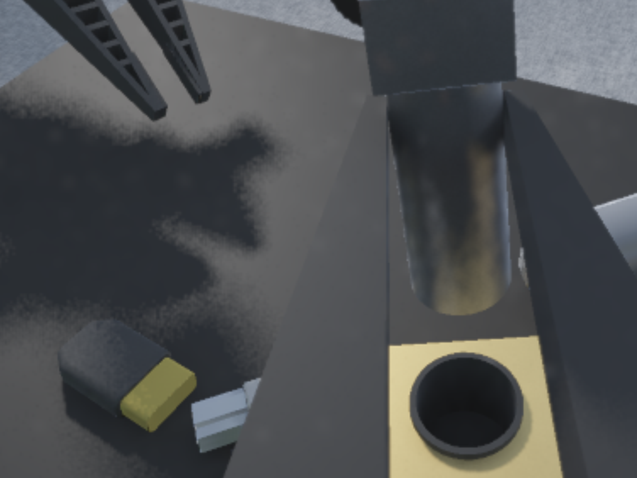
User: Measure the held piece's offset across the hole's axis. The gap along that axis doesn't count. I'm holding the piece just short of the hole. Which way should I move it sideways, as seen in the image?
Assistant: Right.
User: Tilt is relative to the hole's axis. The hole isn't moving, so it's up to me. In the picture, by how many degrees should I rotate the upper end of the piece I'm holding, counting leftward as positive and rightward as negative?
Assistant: -4°
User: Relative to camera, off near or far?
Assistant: Far
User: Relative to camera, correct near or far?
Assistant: Near
